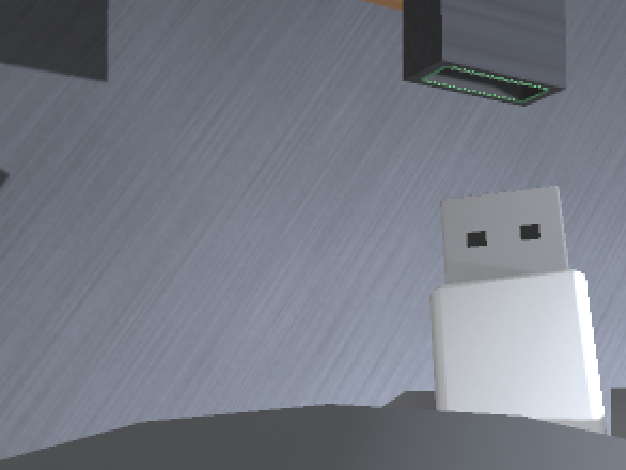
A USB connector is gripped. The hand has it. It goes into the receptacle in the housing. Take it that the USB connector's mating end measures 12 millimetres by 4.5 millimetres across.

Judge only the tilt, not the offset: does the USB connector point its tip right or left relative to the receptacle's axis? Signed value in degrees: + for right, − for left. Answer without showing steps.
-4
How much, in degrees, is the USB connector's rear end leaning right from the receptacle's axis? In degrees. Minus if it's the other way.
4
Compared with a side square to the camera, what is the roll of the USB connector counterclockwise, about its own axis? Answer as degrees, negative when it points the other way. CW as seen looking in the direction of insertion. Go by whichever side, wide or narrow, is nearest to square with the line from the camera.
4
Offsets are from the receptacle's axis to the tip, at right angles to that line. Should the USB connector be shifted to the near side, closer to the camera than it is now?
No
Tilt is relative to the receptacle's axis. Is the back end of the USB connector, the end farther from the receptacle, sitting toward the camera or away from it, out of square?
Toward the camera
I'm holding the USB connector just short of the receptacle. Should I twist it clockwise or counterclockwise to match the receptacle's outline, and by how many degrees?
Clockwise, 39 degrees.
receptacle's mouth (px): [485, 84]
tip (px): [501, 204]
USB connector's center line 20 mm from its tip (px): [517, 371]
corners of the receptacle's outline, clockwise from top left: [422, 79], [447, 67], [547, 89], [521, 101]
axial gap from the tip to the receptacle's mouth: 13.7 mm
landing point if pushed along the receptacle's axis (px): [500, 73]
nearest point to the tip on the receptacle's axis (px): [486, 212]
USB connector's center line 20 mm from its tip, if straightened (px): [503, 400]
